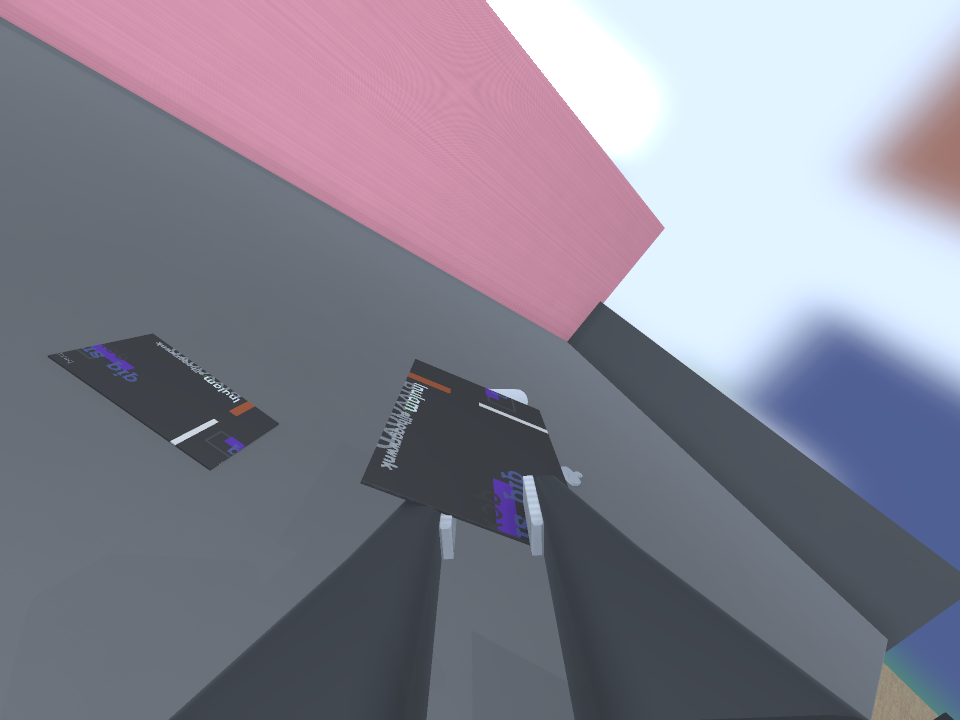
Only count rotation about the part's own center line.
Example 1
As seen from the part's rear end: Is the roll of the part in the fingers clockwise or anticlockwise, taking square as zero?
Clockwise
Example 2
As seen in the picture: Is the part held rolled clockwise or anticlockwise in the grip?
Clockwise
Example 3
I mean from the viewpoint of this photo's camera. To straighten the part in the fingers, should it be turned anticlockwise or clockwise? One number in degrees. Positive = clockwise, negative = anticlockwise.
-27
